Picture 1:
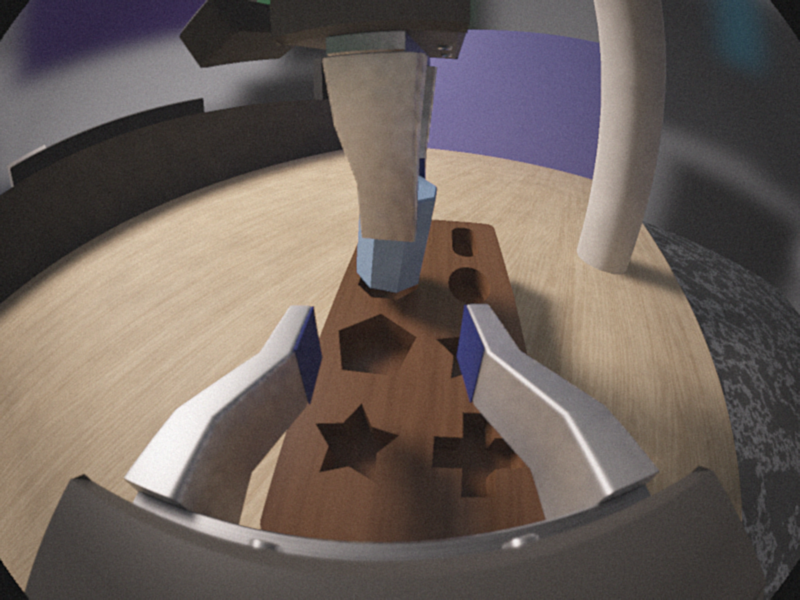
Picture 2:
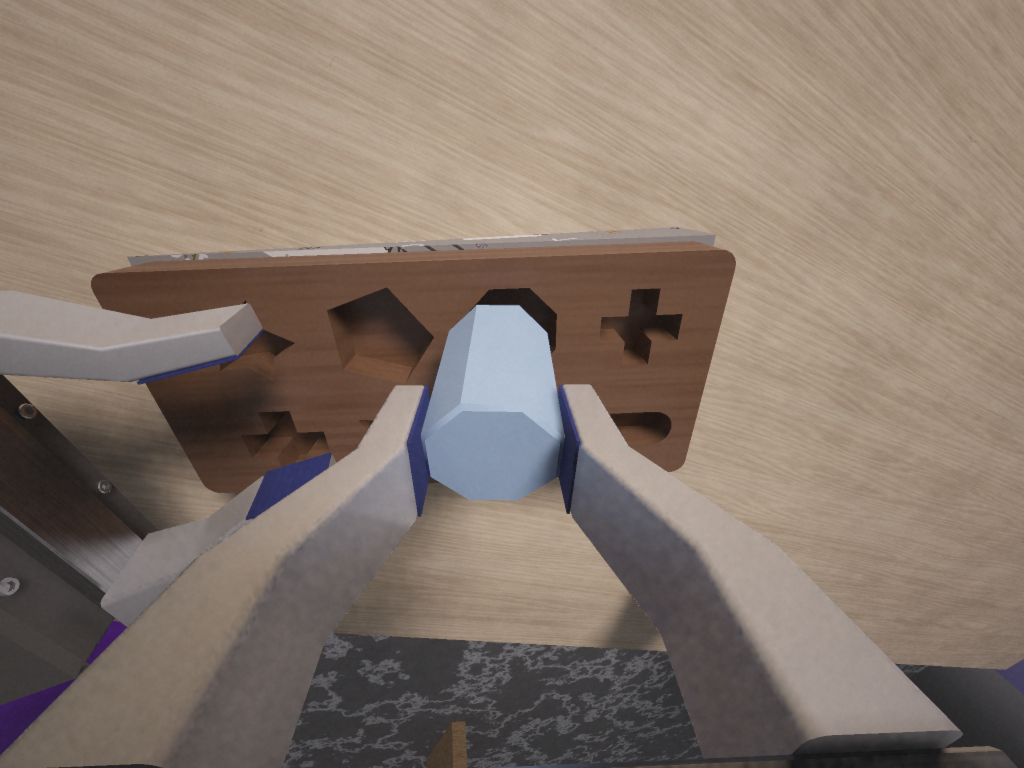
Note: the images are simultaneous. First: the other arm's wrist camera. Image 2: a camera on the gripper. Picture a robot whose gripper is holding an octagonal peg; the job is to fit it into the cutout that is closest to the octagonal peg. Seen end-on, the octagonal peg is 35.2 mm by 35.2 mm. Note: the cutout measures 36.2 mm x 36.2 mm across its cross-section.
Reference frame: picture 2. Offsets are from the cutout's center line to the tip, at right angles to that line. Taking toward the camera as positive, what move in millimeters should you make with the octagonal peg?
1.1 mm

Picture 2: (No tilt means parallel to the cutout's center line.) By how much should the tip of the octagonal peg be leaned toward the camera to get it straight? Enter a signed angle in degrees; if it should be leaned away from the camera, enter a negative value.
-7.6°

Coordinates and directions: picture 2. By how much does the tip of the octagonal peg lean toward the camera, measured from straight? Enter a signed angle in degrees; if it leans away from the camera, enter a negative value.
7.6°

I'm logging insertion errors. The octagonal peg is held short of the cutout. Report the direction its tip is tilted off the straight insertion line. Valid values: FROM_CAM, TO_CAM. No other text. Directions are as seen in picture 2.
TO_CAM

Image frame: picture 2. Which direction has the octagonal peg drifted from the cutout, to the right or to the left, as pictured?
It has drifted to the left.

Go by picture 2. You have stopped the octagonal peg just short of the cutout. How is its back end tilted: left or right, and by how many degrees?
Left, 2.7°

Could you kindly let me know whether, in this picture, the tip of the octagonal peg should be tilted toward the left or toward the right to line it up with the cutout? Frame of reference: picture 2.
The tip should be tilted toward the left.

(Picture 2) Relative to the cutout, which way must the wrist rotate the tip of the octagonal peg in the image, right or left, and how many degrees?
Left, 2.7 degrees
